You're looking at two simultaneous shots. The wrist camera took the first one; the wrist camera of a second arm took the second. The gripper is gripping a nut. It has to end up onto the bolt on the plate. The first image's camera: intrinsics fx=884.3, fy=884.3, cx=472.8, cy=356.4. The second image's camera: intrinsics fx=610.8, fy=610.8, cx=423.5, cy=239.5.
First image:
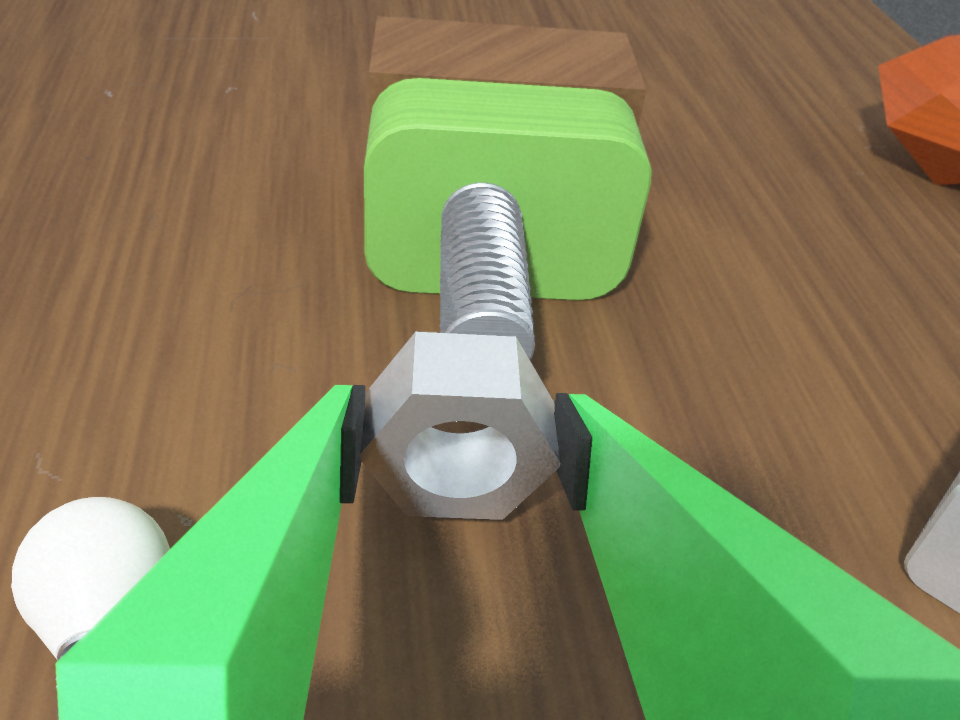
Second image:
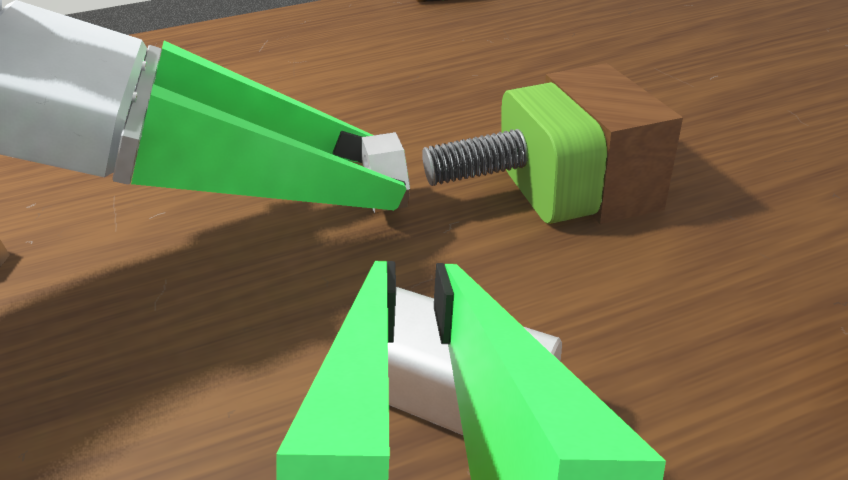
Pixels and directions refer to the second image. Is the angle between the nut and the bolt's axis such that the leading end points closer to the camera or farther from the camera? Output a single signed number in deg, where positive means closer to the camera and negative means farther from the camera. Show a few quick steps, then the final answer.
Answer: If it were straight, the nut would be seen about 82° from end-on
It's seen about 81° from end-on
Its back end leans 82 - 81 = 1° closer to the camera, so its leading end points farther from the camera
So: -1

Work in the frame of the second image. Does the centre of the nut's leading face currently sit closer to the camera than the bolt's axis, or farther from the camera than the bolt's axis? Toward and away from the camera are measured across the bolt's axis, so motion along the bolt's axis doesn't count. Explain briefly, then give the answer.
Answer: The second image: leading end at (402, 169), bolt at (427, 166)
The first image: leading end at (460, 396), bolt at (488, 349)
Let g be the gap along the axis, d the offset away from the second image's camera, and s the offset downward in the second image
s ≈ -1.0 mm
In the second image it looks 12.5 mm out along the axis: 0.98 g + 0.19 d = 12.5
In the first image it looks -5.9 mm across the axis (right is positive): -0.92 d + 0.4 s = -5.9
Solving: g = 11.6 mm, d = 6.0 mm
So: farther

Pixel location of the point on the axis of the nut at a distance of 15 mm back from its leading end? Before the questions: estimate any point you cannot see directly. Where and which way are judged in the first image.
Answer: (460, 453)

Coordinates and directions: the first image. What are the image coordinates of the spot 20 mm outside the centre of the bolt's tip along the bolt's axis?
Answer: (491, 421)

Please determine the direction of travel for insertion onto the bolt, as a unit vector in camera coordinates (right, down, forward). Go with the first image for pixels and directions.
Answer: [-0.02, -0.68, 0.73]

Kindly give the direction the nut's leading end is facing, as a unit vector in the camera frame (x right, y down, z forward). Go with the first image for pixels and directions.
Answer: [-0.01, -0.65, 0.76]

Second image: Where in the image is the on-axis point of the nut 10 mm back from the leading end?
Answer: (382, 173)

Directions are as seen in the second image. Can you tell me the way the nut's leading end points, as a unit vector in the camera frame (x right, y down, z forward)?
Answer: [0.97, -0.17, 0.17]

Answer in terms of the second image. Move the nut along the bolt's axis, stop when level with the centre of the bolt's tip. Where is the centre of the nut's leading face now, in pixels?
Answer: (424, 165)

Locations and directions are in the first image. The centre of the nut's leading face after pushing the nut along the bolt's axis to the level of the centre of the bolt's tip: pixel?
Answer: (459, 356)
